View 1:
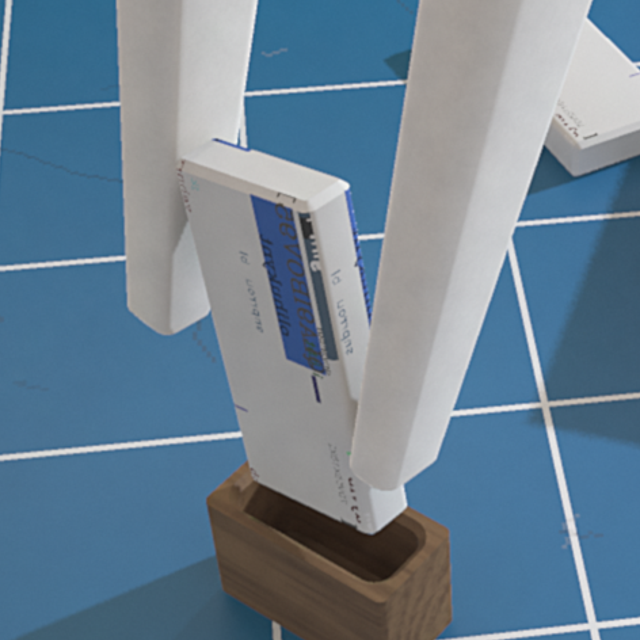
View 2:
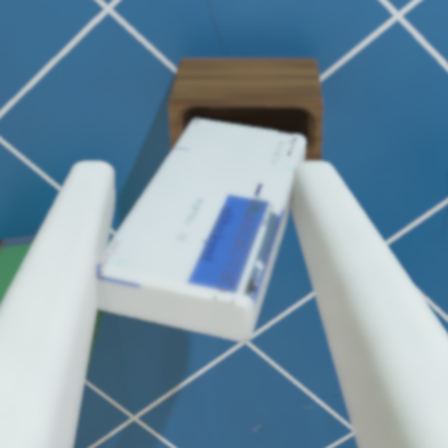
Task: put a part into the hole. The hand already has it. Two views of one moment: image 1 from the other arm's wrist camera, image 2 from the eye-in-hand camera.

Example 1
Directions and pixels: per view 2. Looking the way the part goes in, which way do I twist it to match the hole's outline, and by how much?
Counterclockwise, 3.6°

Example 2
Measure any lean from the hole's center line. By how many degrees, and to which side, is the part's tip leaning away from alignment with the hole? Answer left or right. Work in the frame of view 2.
10.9 degrees, right

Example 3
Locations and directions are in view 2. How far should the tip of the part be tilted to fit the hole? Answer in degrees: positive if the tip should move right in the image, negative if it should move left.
-10.9°

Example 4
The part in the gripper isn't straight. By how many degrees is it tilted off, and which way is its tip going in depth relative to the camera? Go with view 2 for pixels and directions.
3.6°, tip away from the camera

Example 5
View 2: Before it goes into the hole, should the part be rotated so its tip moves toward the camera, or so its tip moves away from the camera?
It should be rotated so its tip moves toward the camera.

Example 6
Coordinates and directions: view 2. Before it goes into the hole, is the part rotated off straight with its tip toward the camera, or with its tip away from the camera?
It's rotated with its tip away from the camera.
